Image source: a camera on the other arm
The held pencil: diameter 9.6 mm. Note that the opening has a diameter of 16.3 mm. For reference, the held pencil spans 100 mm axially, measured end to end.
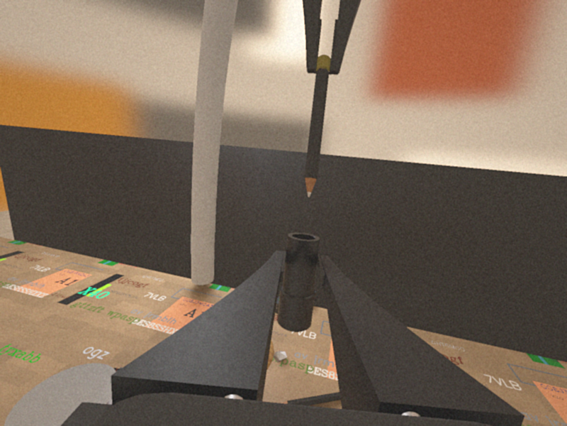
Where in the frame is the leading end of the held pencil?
[308, 196]
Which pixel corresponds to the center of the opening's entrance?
[303, 236]
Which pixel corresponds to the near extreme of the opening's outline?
[303, 239]
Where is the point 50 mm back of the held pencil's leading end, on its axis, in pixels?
[316, 127]
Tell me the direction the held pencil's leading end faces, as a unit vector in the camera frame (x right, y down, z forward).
[-0.11, 0.99, 0.00]
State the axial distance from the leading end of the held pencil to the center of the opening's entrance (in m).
0.028 m
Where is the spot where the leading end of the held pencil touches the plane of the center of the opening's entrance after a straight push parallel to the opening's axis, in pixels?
[304, 234]
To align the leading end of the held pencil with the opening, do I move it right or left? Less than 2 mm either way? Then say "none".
none
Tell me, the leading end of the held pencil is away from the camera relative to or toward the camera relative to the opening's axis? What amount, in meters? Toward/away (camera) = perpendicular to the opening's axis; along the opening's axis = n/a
Hard to tell from this view: somewhere between 0.002 m away and 0.015 m away. I'd look again from closer, or from another side.
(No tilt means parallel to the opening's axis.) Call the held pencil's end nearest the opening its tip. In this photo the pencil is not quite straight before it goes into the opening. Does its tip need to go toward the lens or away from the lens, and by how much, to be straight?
Away from the lens, 8°
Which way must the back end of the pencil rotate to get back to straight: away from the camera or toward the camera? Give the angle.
Toward the camera, 8°
